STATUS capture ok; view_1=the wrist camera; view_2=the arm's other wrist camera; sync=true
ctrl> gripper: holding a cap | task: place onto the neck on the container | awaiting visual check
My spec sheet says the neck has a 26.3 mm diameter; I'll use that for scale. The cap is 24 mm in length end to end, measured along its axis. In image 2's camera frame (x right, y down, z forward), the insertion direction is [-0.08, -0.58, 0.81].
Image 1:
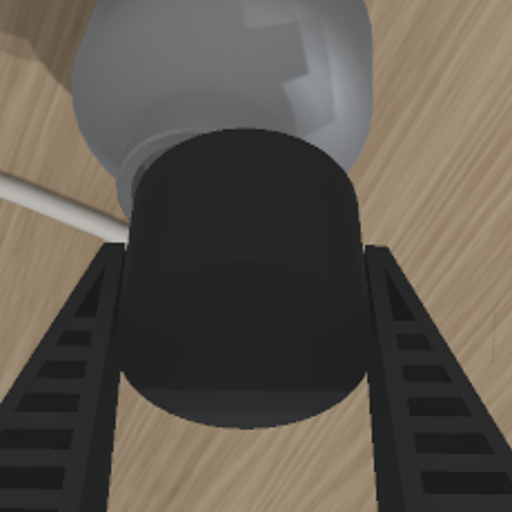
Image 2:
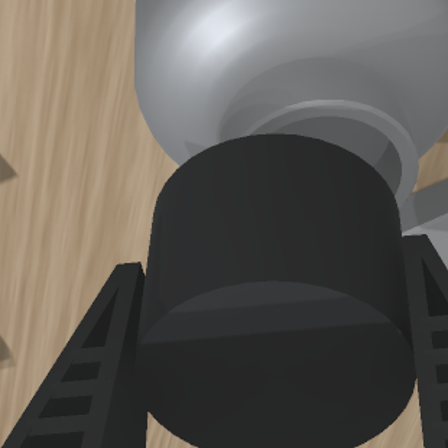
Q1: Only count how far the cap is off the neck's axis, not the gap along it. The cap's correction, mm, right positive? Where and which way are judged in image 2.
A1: 7 mm
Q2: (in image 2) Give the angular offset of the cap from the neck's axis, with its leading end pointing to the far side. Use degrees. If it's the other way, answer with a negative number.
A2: +1
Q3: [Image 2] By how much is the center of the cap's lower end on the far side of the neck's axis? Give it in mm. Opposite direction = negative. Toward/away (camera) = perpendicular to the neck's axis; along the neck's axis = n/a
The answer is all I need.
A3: +3
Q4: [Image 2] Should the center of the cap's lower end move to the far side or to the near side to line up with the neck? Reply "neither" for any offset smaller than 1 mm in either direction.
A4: near side
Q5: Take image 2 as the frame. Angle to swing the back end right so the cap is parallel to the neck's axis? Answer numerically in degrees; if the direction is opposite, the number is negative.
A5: +5
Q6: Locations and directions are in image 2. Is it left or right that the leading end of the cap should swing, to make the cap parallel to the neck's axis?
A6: left
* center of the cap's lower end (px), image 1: x=245, y=213
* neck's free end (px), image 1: x=202, y=198
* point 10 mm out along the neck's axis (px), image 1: x=193, y=247
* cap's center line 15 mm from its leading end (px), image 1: x=244, y=294
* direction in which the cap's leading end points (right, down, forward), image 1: [0.01, -0.58, 0.81]
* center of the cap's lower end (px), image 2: x=276, y=225
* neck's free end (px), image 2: x=321, y=178
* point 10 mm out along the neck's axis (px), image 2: x=330, y=233
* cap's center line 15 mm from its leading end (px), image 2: x=275, y=315
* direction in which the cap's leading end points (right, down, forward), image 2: [0.01, -0.58, 0.81]
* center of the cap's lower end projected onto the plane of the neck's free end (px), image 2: x=273, y=199
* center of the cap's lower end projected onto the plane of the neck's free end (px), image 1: x=248, y=189
